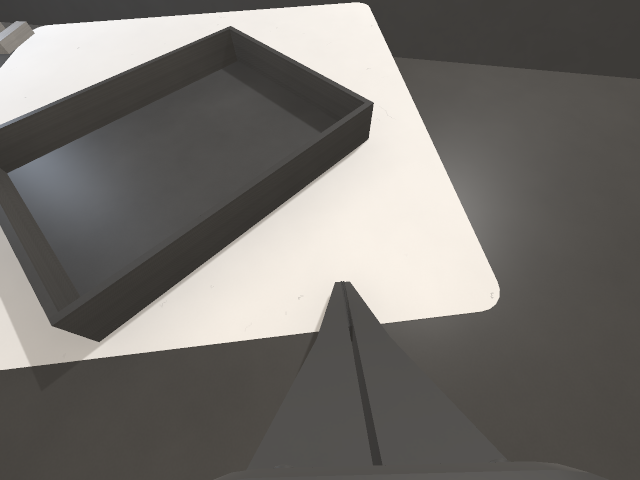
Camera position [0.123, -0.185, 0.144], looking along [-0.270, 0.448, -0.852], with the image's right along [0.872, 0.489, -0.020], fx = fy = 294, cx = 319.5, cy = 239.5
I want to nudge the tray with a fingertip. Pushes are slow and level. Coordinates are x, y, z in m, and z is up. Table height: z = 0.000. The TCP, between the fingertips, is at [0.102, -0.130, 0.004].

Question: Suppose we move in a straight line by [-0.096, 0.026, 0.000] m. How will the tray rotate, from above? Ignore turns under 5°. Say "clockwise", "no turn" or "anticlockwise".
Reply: no turn

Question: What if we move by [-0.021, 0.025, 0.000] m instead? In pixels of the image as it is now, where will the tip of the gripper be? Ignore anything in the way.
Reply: [328, 234]
